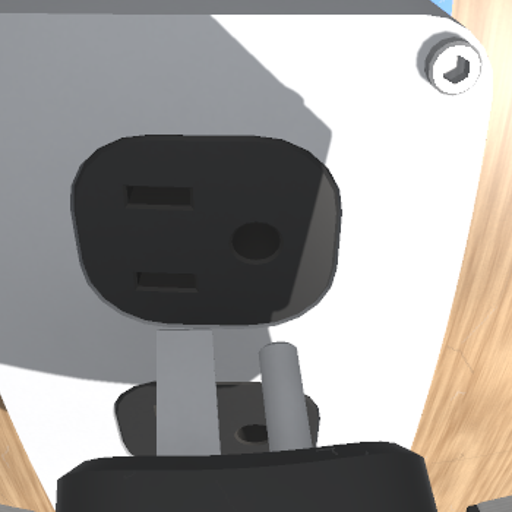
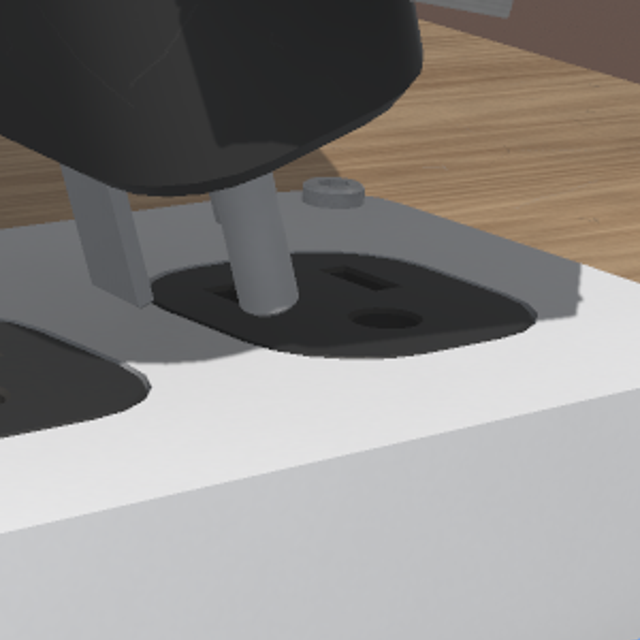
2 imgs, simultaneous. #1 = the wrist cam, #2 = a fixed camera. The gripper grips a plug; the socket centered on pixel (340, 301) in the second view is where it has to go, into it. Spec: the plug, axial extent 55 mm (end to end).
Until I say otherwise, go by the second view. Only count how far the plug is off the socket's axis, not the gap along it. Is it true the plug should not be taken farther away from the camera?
No
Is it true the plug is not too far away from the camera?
Yes
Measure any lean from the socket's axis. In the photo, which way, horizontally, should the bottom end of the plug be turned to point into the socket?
Left
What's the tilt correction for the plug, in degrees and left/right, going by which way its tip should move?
11.3° left
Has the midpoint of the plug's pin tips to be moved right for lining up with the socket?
Yes
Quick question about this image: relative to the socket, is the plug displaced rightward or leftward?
It's displaced leftward.
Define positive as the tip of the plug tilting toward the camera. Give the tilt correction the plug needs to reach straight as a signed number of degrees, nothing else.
14.1
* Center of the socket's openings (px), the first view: (205, 243)
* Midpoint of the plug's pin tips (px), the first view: (229, 350)
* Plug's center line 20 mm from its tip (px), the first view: (243, 502)
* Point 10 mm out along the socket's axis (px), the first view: (201, 300)
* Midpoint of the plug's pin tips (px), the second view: (225, 282)
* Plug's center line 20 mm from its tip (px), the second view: (172, 58)
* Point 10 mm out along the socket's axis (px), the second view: (343, 188)
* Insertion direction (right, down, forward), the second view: [-0.10, 0.92, 0.37]
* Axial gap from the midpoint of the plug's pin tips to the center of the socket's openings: 0.004 m
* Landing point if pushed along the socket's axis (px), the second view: (224, 333)
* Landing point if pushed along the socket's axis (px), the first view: (230, 327)
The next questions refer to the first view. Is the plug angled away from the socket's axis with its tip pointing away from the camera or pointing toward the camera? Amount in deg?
Toward, 17.4°
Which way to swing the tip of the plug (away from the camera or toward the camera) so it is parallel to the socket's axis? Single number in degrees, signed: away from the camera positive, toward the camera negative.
17.4
